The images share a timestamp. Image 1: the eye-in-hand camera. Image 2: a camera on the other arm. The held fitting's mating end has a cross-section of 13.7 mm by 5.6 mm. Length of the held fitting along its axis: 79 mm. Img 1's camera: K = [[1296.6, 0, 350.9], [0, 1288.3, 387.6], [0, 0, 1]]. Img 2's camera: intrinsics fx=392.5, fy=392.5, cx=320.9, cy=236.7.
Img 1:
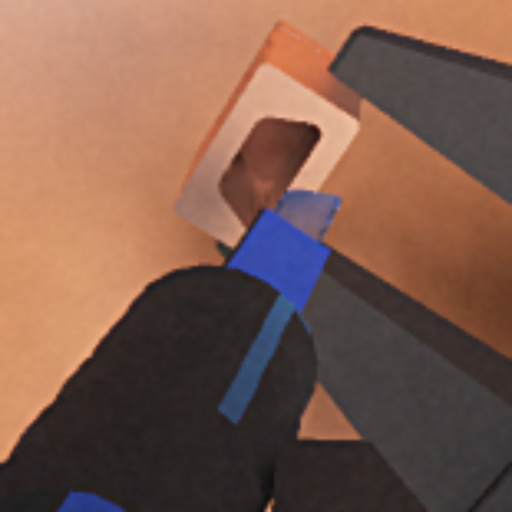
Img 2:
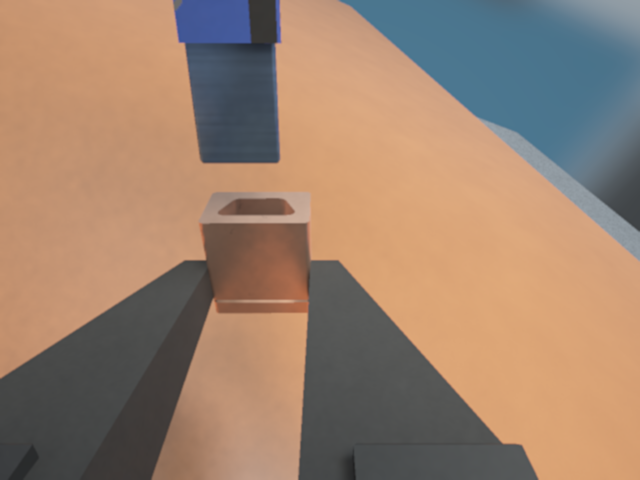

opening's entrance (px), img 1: [264, 168]
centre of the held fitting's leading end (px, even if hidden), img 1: [289, 233]
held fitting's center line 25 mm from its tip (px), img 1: [243, 310]
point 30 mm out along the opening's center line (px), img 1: [237, 264]
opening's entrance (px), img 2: [257, 206]
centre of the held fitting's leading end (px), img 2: [242, 159]
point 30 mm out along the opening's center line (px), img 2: [241, 43]
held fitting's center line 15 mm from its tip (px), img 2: [234, 67]
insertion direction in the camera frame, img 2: [0.00, 0.84, 0.54]
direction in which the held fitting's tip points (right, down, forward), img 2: [0.00, 0.90, 0.44]
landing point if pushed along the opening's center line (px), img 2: [249, 218]
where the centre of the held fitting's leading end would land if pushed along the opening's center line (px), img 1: [296, 197]
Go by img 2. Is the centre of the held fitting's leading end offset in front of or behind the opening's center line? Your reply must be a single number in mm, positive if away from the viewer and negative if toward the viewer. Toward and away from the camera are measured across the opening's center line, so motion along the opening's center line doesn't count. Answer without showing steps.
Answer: -4.7
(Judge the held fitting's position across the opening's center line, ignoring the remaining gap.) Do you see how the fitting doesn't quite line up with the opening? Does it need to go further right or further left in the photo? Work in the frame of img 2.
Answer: It needs to go further right.
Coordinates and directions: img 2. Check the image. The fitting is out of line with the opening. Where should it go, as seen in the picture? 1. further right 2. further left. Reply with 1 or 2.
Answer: 1
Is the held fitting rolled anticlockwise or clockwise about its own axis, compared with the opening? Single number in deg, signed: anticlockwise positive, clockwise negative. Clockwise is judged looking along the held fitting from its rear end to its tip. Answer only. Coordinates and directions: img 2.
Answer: 1
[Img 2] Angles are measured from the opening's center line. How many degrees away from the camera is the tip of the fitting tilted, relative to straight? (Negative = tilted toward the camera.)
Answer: -7°
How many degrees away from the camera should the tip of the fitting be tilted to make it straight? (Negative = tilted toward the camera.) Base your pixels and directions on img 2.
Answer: 7°
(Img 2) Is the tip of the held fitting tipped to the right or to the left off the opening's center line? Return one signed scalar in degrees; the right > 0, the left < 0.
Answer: -2
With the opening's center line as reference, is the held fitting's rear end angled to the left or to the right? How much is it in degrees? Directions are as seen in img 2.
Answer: 2° right
